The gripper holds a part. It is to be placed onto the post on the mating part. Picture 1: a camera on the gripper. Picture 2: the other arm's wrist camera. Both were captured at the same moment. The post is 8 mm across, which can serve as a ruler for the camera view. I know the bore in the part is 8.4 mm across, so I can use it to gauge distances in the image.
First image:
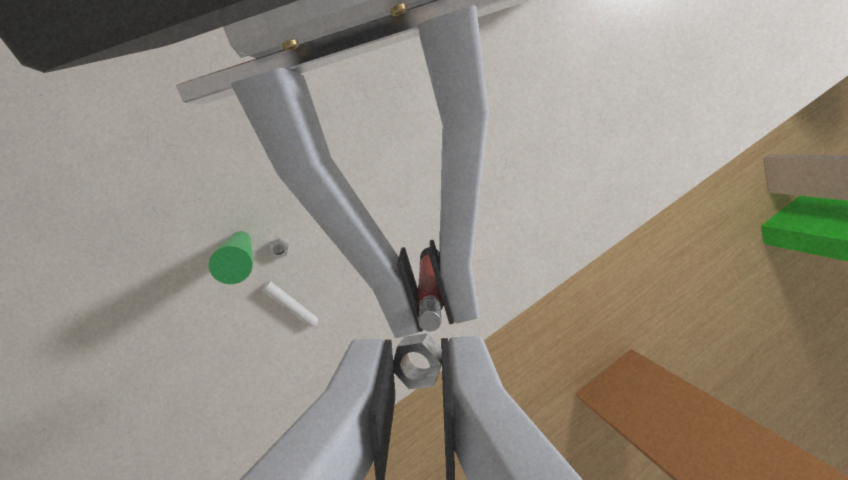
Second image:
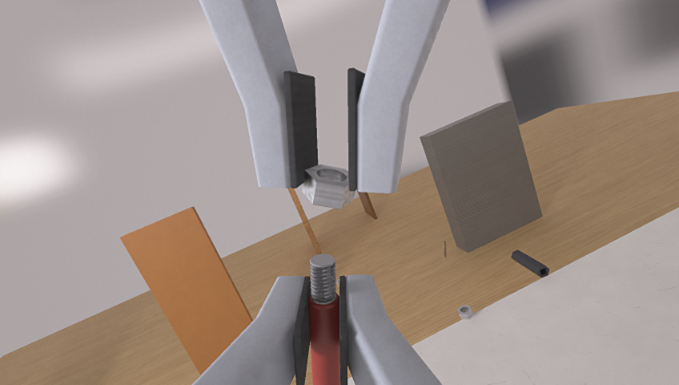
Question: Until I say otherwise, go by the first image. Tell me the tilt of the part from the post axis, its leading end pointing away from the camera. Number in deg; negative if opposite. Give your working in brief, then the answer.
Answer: Leading end at (421, 355)
10 mm back along its center line: (411, 372)
If it were straight, that would be at (420, 376)
The difference has a component of 3.1 px towards the camera
At about 3.23 px/mm, that's 3.1 / 3.23 = 1.0 mm
Its rear end leans asin(1.0 / 10) = 6° that way, so its leading end points away from the camera
So: 6
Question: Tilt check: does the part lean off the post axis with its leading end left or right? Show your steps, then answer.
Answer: Leading end at (421, 355)
10 mm back along its center line: (411, 372)
If it were straight, that would be at (420, 376)
The difference has a component of 9.1 px left
At about 3.76 px/mm, that's 9.1 / 3.76 = 2.4 mm
Its rear end leans asin(2.4 / 10) = 14° that way, so its leading end points right
So: Right
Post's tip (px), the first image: (429, 321)
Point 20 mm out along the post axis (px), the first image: (429, 355)
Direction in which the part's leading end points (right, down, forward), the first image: [0.26, -0.18, 0.95]
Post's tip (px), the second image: (322, 259)
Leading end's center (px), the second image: (327, 196)
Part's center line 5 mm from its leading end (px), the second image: (330, 180)
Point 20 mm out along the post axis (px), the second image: (320, 196)
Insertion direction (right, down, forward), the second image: [0.02, 0.96, 0.28]
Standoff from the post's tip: 20.1 mm
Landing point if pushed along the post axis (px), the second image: (329, 260)
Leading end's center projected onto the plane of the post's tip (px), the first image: (423, 321)
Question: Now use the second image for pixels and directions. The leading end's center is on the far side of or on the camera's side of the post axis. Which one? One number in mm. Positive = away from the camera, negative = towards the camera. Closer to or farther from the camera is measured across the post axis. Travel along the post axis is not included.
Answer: -0.9
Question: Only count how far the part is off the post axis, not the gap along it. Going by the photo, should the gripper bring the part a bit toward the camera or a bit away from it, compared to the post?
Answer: A bit away from the camera, 0.9 mm.
